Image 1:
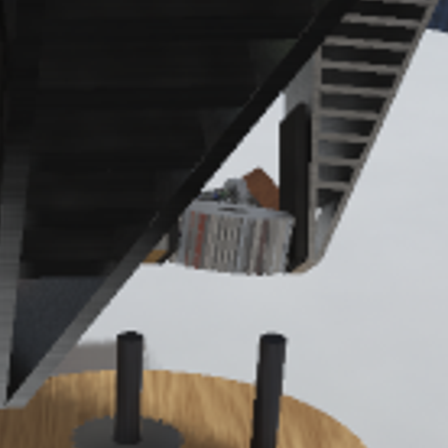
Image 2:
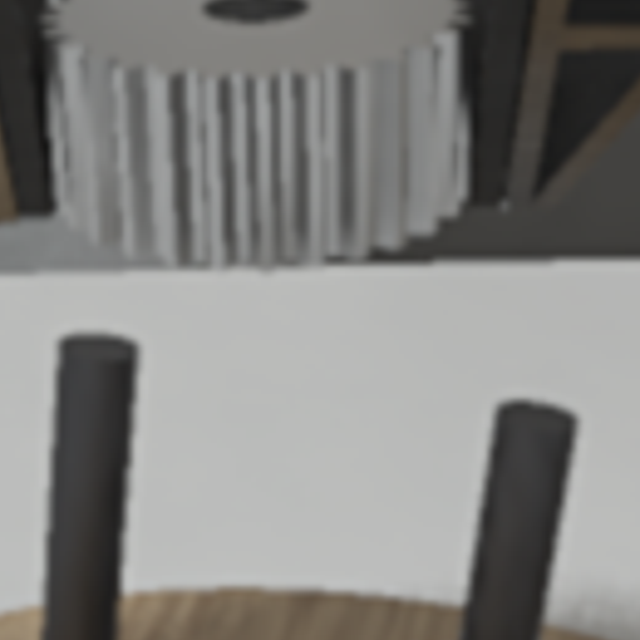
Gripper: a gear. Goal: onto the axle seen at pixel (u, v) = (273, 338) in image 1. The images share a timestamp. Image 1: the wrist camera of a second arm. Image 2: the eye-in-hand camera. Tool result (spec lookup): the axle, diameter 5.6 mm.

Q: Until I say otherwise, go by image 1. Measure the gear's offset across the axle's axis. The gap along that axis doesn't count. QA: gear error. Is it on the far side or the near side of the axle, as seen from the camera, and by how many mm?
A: Far side, 4.3 mm
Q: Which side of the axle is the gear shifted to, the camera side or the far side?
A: The far side, 4.3 mm.
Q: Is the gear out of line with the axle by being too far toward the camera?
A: No
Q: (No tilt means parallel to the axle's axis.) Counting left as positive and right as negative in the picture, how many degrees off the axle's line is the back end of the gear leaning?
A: -4.2°
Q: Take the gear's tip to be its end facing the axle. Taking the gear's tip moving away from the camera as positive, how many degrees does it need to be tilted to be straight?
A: 11.1°
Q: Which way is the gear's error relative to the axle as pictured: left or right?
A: Left
